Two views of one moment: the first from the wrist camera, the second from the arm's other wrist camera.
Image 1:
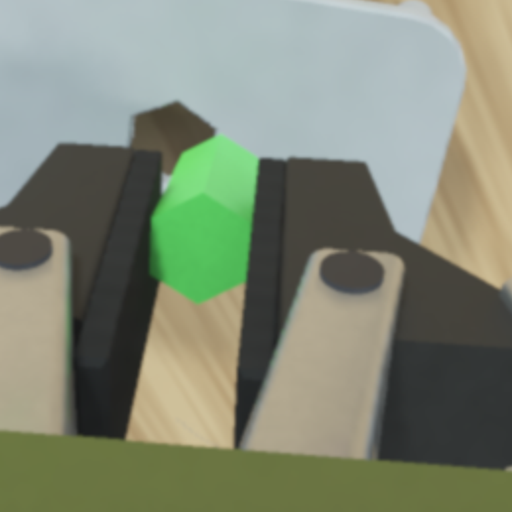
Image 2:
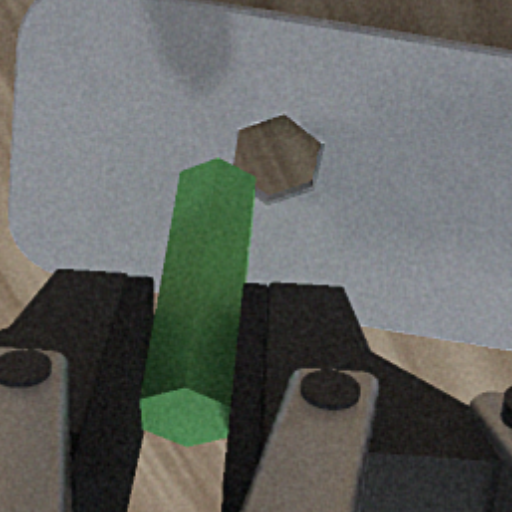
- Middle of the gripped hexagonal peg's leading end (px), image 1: (219, 176)
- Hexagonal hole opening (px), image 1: (171, 144)
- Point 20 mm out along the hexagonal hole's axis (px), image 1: (148, 239)
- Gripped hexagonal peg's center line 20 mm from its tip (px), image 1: (208, 219)
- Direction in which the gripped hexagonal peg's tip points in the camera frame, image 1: [0.06, -0.18, 0.98]
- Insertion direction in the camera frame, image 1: [0.09, -0.49, 0.87]
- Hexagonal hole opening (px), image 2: (275, 159)
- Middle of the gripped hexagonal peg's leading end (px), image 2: (217, 190)
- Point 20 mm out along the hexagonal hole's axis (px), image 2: (271, 236)
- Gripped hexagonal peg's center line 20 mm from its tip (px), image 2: (198, 329)
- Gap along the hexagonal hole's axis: 7.9 mm
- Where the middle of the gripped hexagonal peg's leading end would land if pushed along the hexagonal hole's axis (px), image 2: (222, 162)
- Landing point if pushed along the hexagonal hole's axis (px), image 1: (224, 142)

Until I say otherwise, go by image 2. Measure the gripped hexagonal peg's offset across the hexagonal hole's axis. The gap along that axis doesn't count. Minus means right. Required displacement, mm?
-6.2 mm

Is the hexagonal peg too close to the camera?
No.

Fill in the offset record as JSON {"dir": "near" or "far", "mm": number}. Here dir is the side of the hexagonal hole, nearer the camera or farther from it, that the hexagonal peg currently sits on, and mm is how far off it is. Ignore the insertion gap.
{"dir": "far", "mm": 1.1}

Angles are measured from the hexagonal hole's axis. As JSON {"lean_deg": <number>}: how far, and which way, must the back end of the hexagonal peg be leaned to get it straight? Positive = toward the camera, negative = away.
{"lean_deg": 19}

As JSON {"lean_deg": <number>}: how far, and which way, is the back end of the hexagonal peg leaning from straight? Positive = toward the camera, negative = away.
{"lean_deg": -19}

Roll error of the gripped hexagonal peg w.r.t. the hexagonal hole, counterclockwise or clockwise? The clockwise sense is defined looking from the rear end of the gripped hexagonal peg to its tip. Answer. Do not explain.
Counterclockwise

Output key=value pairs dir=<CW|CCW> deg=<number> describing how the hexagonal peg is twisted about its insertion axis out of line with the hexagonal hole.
dir=CCW deg=7
